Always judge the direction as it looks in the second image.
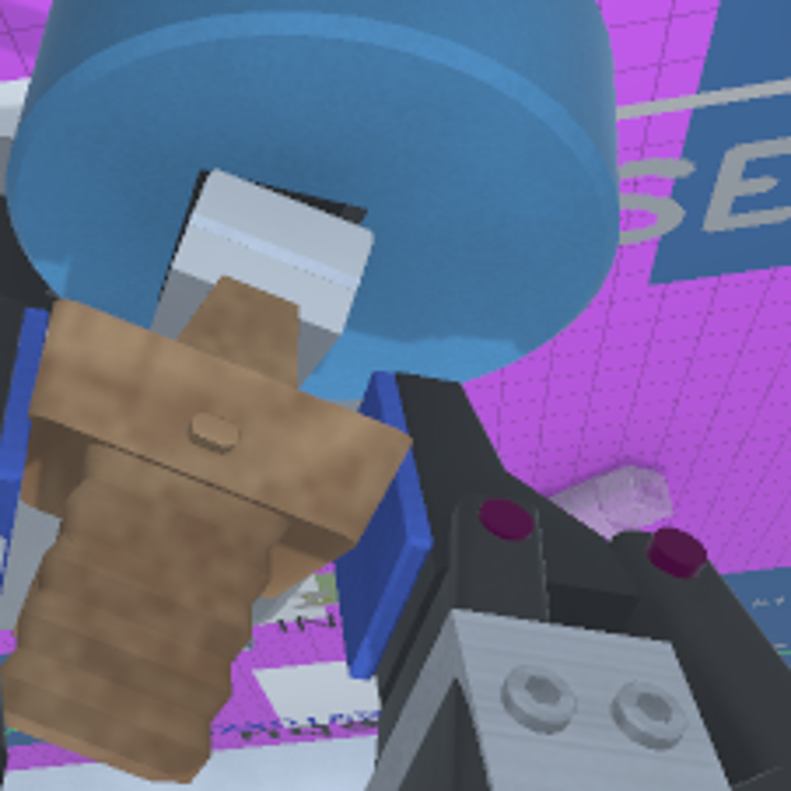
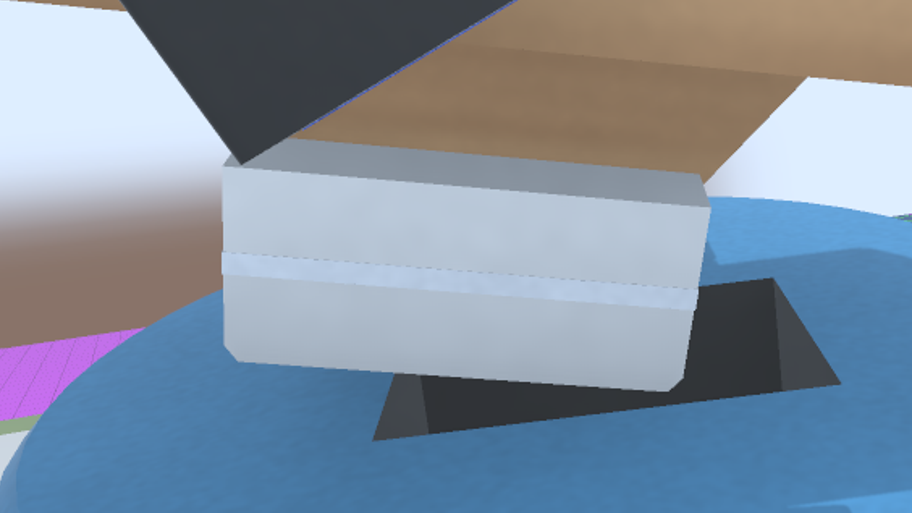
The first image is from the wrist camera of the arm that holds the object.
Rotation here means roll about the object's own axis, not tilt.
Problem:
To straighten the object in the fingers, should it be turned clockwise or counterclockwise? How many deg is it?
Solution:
2° clockwise
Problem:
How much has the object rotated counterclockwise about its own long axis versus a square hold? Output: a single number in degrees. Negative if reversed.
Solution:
2
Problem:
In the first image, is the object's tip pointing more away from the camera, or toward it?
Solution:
away
